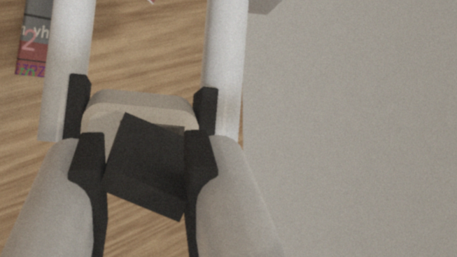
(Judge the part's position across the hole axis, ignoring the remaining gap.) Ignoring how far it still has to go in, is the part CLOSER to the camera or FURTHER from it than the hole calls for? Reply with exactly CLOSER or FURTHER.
CLOSER

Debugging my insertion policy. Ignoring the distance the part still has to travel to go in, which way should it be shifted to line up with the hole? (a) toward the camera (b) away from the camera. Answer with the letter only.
b

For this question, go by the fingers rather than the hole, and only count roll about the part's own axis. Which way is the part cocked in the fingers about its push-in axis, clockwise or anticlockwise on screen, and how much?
clockwise, 24°

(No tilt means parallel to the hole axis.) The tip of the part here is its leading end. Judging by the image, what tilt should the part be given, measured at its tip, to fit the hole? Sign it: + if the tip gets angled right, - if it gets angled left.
-3°

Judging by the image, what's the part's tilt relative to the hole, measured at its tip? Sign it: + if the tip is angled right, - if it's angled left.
3°

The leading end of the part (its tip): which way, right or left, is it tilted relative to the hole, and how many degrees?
Right, 3°

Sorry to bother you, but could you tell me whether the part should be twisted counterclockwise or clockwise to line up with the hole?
Counterclockwise
